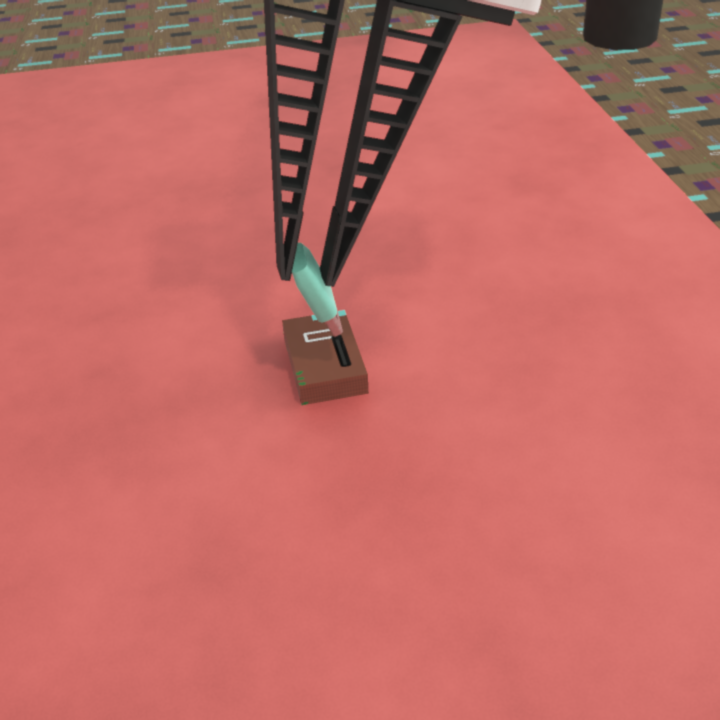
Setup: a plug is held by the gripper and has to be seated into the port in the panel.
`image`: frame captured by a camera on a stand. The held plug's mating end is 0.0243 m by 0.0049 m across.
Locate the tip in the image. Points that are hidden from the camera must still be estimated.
(334, 318)
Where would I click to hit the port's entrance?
(341, 350)
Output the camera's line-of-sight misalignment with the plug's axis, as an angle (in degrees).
52.8°
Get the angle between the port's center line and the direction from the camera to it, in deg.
52.1°
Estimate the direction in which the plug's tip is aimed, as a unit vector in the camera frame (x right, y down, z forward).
[0.40, 0.65, 0.64]
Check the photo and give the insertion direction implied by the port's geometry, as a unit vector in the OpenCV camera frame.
[0.05, 0.78, 0.62]
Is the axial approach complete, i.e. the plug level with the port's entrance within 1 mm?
no
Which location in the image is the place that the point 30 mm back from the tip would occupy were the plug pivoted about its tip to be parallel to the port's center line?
(329, 261)
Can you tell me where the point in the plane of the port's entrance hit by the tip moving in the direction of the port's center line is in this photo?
(336, 352)
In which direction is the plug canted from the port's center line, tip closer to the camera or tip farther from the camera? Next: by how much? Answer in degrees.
farther, 4.7°
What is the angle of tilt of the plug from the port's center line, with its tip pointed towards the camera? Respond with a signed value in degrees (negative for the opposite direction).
-4.7
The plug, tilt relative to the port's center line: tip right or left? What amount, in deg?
right, 21.2°
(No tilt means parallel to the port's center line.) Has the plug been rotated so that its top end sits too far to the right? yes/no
no
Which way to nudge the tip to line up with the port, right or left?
right
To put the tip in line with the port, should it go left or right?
right
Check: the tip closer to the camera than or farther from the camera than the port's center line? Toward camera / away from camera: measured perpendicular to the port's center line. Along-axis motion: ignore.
closer
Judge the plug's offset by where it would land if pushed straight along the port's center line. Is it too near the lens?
Yes
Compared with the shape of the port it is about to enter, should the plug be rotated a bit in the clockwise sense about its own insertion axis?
No
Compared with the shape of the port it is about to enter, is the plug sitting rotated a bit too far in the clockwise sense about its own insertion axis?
Yes
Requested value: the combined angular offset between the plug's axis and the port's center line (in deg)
21.7°
